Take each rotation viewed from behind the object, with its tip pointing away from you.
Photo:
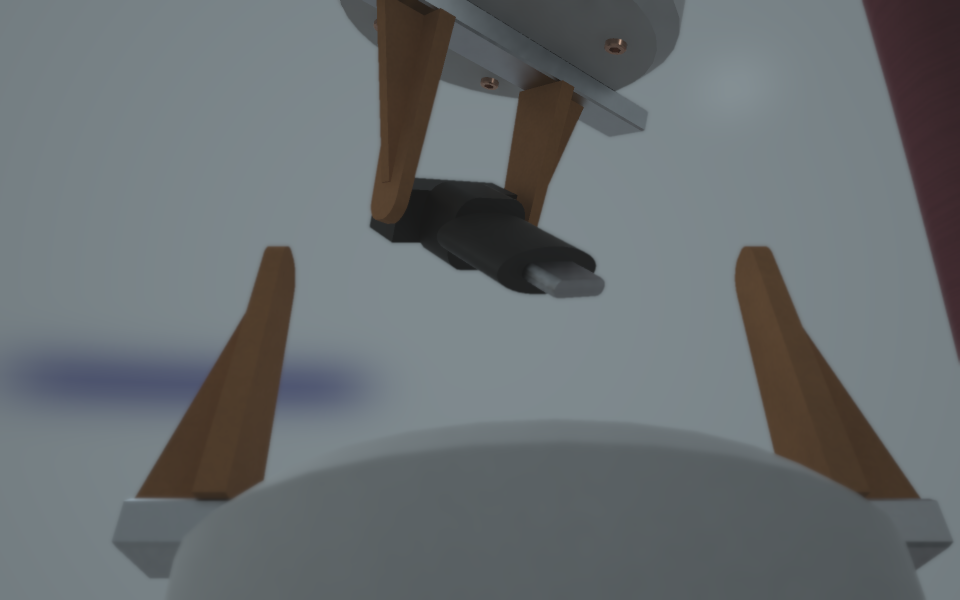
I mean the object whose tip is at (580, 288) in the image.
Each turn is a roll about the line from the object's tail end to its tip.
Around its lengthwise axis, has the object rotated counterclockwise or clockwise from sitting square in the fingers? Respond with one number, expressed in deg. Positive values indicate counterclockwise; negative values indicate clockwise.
-15
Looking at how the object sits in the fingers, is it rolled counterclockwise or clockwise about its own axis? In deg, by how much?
clockwise, 15 deg
